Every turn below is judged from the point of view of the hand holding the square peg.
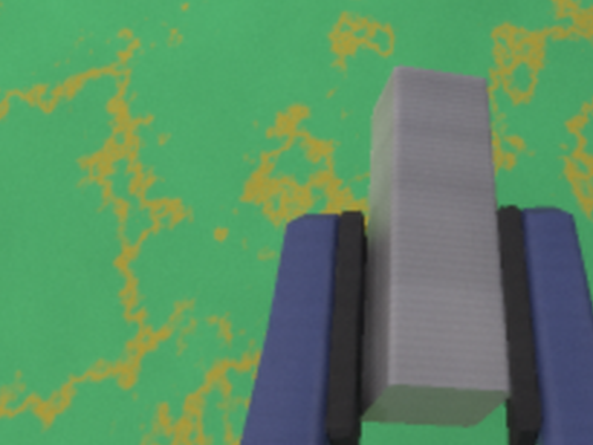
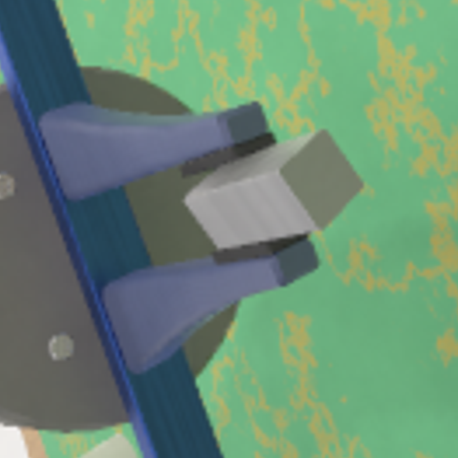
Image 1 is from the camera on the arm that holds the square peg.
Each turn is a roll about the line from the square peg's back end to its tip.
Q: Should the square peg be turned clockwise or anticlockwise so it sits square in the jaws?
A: Anticlockwise

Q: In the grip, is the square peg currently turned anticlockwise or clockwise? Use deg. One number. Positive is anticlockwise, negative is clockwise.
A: -17
